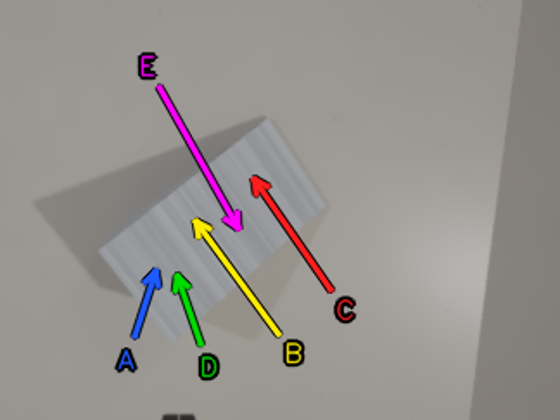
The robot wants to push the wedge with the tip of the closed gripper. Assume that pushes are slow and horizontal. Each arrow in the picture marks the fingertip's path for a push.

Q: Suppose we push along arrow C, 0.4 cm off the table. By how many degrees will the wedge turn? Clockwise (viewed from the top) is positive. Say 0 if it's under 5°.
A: -33
